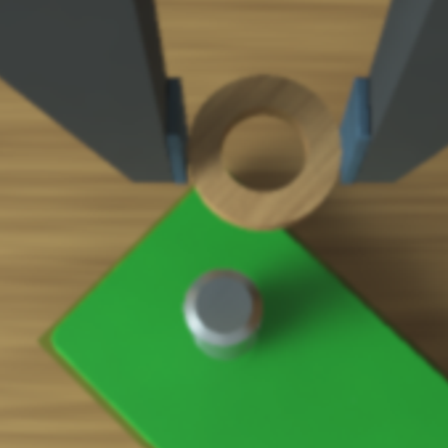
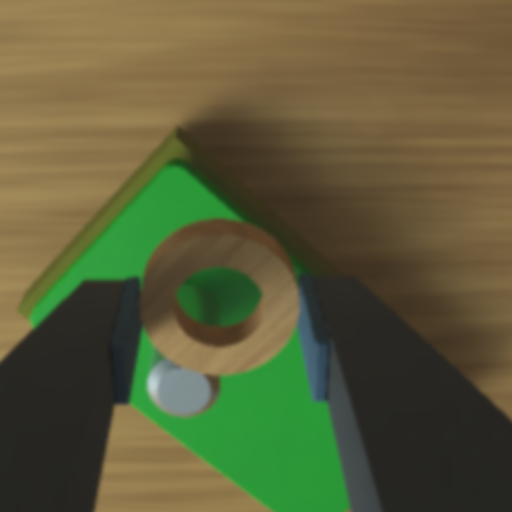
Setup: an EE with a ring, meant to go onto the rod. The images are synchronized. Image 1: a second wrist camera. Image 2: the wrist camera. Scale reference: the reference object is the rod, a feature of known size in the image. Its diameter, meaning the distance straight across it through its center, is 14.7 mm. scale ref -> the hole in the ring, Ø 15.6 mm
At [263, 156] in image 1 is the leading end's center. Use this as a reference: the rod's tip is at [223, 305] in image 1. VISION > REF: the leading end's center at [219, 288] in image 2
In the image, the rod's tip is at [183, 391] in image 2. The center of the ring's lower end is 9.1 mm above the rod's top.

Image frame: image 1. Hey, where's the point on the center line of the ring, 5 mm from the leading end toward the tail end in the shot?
[264, 151]
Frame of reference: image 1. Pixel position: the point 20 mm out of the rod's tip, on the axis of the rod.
[221, 290]
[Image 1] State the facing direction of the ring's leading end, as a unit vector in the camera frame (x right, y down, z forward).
[0.01, 0.21, 0.98]
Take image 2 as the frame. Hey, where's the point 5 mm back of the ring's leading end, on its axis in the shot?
[219, 302]
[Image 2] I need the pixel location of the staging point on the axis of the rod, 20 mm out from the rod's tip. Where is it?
[180, 446]
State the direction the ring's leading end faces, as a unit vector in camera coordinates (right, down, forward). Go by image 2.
[0.02, -0.44, 0.90]
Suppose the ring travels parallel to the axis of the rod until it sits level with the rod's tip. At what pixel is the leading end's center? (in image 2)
[219, 269]
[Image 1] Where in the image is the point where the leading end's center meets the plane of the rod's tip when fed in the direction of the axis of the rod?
[262, 169]
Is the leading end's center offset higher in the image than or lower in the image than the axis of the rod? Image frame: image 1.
higher
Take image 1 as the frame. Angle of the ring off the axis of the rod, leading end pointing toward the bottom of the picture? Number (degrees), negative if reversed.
-4.1
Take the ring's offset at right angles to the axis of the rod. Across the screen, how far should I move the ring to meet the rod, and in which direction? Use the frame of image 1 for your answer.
7 mm to the left
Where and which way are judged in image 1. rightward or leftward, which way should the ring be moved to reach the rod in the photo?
leftward
